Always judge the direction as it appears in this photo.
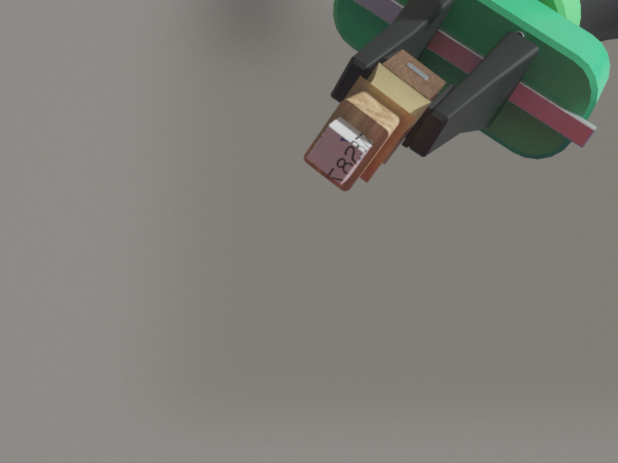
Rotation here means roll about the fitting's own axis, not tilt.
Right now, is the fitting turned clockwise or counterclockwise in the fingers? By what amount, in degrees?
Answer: 5 degrees clockwise
